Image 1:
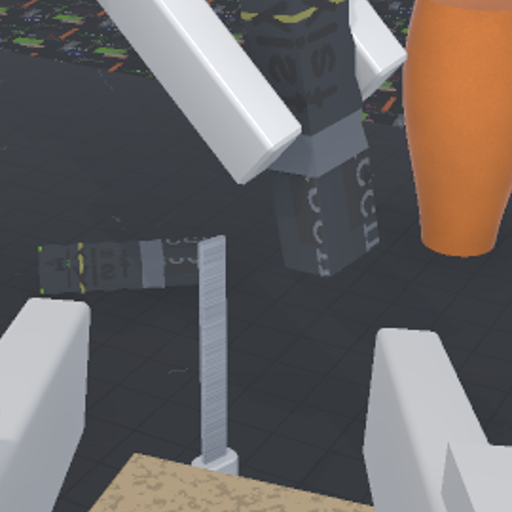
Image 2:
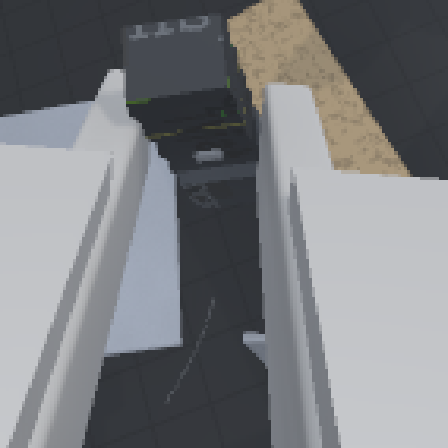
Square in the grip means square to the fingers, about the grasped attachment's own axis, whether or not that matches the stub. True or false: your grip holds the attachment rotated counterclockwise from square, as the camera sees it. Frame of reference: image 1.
True

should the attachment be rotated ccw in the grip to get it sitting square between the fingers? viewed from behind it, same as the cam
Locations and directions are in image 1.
no

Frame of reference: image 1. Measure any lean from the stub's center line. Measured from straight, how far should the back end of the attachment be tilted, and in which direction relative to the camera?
2°, toward the camera

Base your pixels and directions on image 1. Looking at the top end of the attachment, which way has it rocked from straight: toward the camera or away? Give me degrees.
Away from the camera, 2°

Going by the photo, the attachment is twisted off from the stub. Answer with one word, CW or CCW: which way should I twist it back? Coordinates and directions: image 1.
CW

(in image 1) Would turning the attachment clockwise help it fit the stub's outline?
Yes.

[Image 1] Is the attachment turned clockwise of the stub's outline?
No.

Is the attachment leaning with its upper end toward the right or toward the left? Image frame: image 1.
Its upper end is leaning toward the left.

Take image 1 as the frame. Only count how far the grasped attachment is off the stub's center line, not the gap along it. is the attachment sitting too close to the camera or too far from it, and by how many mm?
too close to the camera, 18.3 mm

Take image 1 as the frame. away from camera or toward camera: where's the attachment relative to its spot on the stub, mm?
toward camera, 18.3 mm

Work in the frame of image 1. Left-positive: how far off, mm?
-22.9 mm

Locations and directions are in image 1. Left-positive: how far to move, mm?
22.9 mm
